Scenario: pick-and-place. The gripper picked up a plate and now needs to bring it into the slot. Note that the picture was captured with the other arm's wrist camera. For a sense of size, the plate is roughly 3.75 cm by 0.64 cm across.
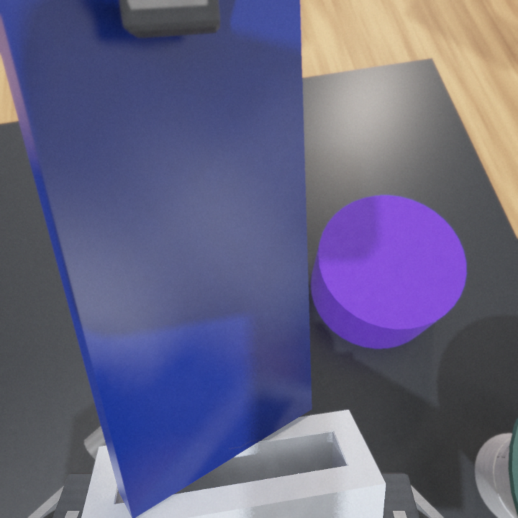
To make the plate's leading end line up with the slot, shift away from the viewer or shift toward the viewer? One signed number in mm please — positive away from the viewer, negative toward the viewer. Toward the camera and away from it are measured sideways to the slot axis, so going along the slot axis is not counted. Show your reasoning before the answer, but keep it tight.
Leading end at (224, 447), slot at (232, 464)
Gap along the axis ≈ 0.6 mm
Pushed straight in, it lands at (224, 450)
Its miss has a component of 15.0 px away from the viewer
Scale that way ≈ 4.34 px/mm
Offset = 15.0 / 4.34 = 3.5 mm
Final answer: -3.5
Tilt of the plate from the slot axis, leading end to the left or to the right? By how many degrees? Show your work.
Leading end at (224, 447)
50 mm back along its center line: (188, 175)
If it were straight, that would be at (197, 174)
The difference has a component of 9.2 px to the left
At about 7.23 px/mm, that's 9.2 / 7.23 = 1.3 mm
Its tail end leans asin(1.3 / 50) = 1° that way, so its leading end points to the right
Final answer: 1 deg right
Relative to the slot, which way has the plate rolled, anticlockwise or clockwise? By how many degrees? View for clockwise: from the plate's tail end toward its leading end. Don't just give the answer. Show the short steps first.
Across its leading end, its midline runs from (125, 506) to (301, 401)
Matched to the slot, that would run from (120, 465) to (323, 430)
So it's rolled about 27° anticlockwise
Final answer: 27 deg anticlockwise
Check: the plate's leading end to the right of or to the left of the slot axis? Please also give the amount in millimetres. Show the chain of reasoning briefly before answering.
Leading end at (224, 447), slot at (232, 464)
Gap along the axis ≈ 0.6 mm
Pushed straight in, it lands at (224, 450)
Its miss has a component of 6.9 px to the left
Scale that way ≈ 5.58 px/mm
Offset = 6.9 / 5.58 = 1.2 mm
Final answer: 1.2 mm left
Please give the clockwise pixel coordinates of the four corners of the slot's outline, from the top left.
(122, 463), (332, 430), (347, 464), (115, 503)
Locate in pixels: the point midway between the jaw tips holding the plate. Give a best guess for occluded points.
(181, 40)
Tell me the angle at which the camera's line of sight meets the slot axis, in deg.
43
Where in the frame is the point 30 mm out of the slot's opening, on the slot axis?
(219, 315)
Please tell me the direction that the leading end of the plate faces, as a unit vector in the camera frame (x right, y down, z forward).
[0.07, 0.92, 0.38]
